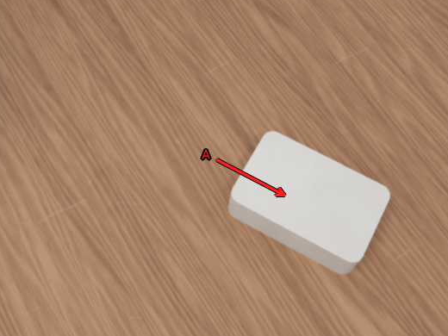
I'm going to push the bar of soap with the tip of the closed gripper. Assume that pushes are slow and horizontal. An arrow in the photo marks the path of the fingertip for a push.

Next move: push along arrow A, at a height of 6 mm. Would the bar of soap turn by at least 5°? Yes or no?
No
